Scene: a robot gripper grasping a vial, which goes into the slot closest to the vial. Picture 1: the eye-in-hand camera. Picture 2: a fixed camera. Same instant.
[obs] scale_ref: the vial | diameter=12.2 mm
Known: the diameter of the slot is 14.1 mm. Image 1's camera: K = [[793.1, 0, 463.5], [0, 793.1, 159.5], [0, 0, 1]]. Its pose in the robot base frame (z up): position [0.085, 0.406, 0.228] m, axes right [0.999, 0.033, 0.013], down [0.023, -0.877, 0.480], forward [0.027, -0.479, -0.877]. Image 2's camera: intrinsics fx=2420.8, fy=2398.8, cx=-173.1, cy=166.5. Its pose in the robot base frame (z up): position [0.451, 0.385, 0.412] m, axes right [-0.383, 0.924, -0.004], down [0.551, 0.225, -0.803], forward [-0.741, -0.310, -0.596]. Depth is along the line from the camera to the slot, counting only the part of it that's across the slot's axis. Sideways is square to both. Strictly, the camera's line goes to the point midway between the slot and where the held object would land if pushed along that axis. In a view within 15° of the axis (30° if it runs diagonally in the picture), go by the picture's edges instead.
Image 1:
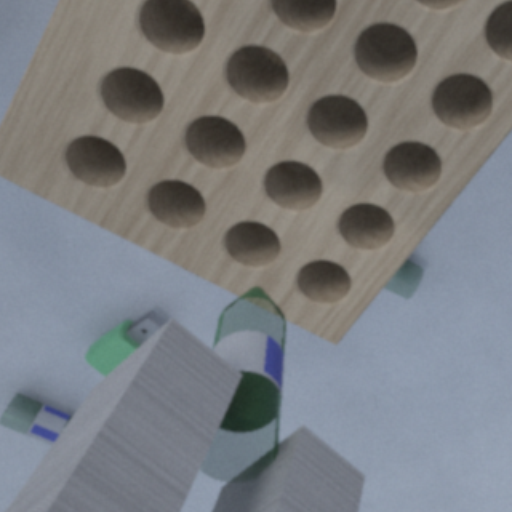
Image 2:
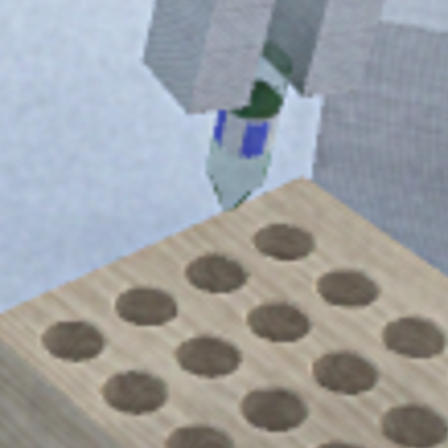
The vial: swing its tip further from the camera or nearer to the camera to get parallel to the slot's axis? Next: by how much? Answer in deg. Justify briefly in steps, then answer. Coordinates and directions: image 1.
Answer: Tip at (256, 293)
30 mm back along its center line: (243, 393)
If it were straight, that would be at (216, 408)
The difference has a component of 19.1 px nearer to the camera
At about 4.47 px/mm, that's 19.1 / 4.47 = 4.3 mm
Its tail end leans asin(4.3 / 30) = 8° that way, so its tip points further from the camera
=> nearer, 8°
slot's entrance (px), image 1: (292, 187)
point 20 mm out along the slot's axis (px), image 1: (276, 233)
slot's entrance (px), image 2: (207, 354)
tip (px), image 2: (228, 206)
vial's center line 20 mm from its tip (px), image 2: (242, 140)
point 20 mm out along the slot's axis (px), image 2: (215, 284)
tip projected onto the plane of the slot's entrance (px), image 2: (210, 356)
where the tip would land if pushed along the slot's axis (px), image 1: (293, 185)
